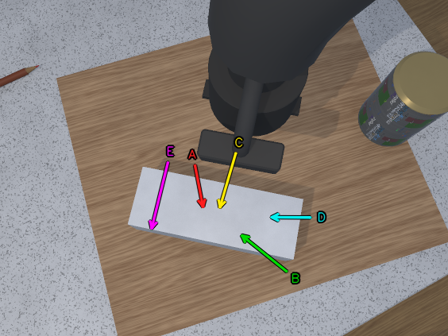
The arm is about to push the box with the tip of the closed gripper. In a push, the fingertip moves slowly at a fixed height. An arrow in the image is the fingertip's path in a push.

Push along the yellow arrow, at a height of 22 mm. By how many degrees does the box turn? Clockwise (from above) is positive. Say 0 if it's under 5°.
0
